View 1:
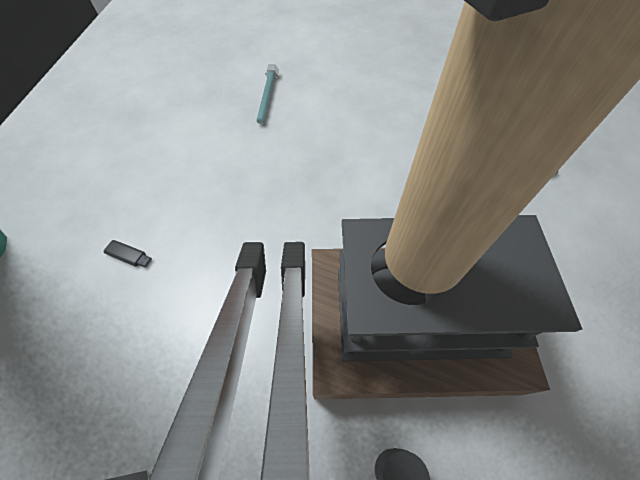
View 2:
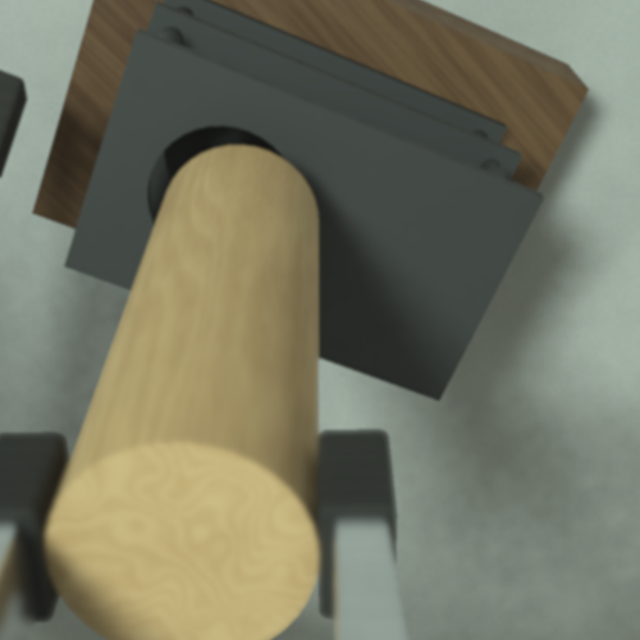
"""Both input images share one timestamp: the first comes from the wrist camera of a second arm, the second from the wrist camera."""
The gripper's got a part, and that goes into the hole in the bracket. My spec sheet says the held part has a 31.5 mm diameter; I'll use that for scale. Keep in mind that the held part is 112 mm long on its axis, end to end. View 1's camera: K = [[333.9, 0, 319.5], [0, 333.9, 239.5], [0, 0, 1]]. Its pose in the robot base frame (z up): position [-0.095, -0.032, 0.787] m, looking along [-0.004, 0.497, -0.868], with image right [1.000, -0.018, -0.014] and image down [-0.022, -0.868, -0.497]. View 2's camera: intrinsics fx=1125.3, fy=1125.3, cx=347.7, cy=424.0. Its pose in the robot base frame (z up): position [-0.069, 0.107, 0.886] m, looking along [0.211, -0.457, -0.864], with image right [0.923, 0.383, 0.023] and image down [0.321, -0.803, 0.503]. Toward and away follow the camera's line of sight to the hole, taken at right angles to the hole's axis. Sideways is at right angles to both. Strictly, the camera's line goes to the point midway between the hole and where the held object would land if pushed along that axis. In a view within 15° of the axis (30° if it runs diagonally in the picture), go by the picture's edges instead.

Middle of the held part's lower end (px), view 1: [424, 256]
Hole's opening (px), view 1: [408, 268]
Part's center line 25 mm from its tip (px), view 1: [444, 221]
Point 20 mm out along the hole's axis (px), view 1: [420, 246]
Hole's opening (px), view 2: [223, 200]
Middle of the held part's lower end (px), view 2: [240, 222]
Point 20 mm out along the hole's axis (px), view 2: [215, 235]
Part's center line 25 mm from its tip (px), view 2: [232, 269]
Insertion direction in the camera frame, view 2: [-0.02, -0.50, 0.86]
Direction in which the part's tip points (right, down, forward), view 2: [-0.02, -0.50, 0.86]
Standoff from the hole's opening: 10.3 mm
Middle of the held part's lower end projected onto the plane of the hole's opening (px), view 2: [243, 205]
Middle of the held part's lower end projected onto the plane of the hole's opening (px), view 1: [418, 267]
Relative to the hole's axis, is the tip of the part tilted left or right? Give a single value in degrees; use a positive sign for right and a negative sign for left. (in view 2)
0
